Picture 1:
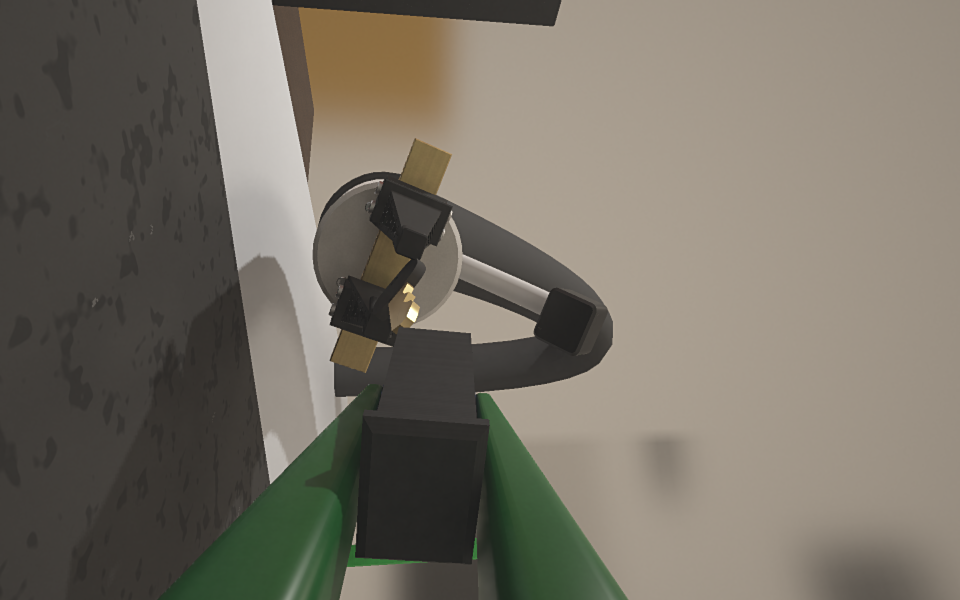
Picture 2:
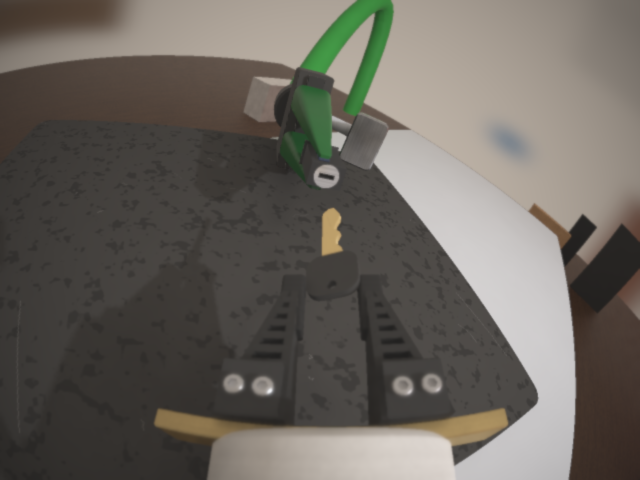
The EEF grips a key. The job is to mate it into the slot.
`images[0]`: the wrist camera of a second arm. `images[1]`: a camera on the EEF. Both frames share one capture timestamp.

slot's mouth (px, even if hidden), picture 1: (430, 377)
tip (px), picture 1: (407, 323)
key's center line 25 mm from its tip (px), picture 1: (402, 301)
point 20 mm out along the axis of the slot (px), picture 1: (434, 340)
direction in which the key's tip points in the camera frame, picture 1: [0.18, 0.21, -0.96]
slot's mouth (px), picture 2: (326, 176)
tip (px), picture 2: (331, 210)
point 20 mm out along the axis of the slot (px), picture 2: (332, 191)
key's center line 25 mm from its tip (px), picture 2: (332, 242)
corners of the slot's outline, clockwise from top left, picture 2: (319, 172), (335, 175), (333, 180), (317, 177)
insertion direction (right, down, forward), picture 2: [-0.12, -0.57, 0.81]
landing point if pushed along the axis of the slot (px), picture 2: (324, 187)
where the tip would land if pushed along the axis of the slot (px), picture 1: (396, 370)

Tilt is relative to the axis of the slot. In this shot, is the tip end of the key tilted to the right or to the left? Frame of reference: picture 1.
It's tilted to the right.

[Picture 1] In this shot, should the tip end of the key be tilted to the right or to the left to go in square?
It should be tilted to the left.

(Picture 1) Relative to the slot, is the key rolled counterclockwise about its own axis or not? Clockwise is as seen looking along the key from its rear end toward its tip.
yes

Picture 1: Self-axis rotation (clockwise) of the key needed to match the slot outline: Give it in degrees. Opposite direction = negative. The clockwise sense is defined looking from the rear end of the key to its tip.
35.3

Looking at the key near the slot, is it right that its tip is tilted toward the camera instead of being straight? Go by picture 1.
Yes

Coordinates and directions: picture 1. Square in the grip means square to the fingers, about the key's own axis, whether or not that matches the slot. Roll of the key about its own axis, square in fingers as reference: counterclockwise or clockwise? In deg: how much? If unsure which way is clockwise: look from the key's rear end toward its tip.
counterclockwise, 18.1°

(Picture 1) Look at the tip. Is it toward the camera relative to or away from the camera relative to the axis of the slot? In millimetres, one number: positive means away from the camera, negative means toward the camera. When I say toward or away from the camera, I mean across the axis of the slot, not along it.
-0.3

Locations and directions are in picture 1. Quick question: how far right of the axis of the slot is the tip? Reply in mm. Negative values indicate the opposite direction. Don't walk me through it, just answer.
-7.0

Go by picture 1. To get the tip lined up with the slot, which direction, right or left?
right

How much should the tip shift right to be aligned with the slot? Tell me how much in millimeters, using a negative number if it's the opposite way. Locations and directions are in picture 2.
3.2

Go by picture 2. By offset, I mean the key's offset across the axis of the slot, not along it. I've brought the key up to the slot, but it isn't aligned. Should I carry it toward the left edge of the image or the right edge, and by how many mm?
The right edge, 3.2 mm

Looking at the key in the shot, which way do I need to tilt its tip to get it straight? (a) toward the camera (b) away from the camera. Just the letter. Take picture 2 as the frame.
b

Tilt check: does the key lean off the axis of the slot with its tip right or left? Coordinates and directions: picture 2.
right

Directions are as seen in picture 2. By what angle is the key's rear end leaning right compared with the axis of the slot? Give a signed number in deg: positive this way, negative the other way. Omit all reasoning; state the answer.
-9.4
